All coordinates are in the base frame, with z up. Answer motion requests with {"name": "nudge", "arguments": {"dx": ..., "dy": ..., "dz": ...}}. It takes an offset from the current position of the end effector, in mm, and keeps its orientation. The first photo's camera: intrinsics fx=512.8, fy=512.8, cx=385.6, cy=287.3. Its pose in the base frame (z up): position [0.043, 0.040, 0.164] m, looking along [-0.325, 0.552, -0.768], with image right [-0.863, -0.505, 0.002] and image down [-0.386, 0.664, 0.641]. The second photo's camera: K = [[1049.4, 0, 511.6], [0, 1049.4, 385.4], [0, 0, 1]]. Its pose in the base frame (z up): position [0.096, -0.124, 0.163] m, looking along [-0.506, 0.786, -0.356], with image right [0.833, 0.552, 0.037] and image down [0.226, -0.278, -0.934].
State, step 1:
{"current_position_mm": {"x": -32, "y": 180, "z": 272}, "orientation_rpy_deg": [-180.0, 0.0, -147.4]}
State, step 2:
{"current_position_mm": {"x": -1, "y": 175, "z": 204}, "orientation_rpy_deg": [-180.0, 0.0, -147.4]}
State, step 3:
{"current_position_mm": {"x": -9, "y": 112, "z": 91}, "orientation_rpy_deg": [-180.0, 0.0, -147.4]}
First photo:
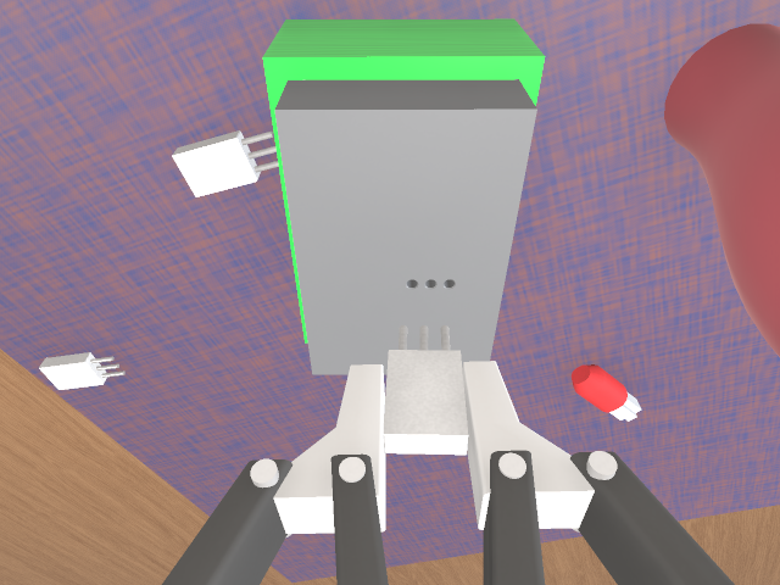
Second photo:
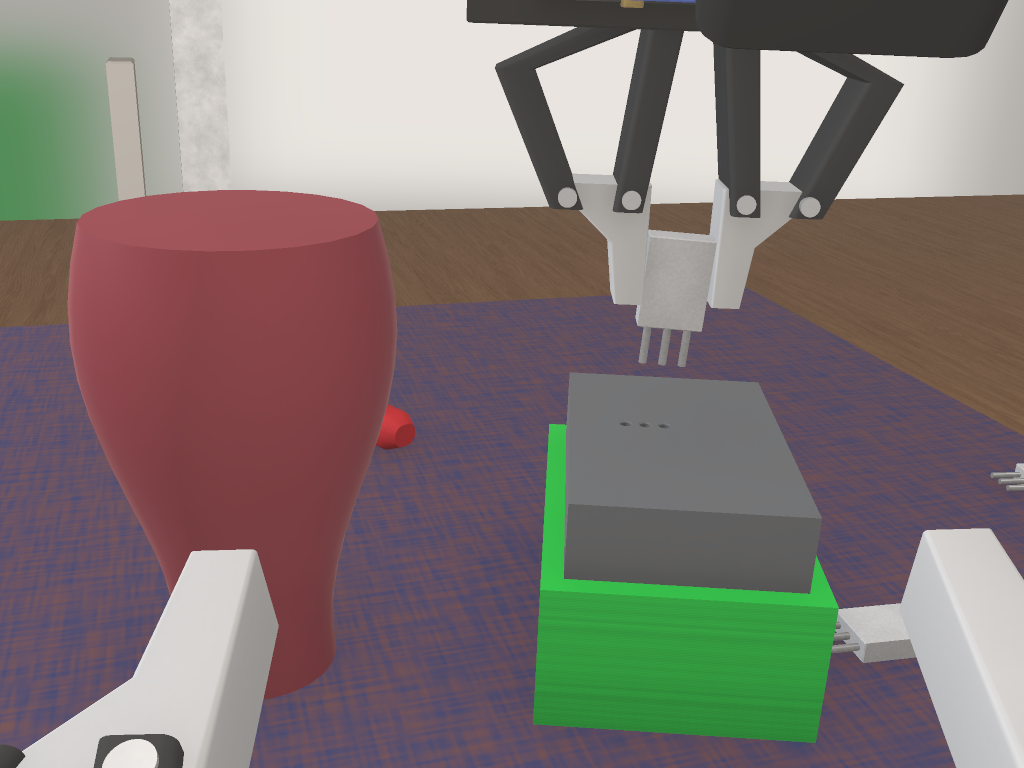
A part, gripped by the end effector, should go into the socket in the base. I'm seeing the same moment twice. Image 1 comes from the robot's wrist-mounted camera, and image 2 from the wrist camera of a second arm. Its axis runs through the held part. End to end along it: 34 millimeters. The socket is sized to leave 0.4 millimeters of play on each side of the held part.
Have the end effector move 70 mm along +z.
{"name": "nudge", "arguments": {"dx": 0, "dy": 0, "dz": 70}}

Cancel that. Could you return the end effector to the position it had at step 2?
{"name": "nudge", "arguments": {"dx": 8, "dy": 63, "dz": 113}}
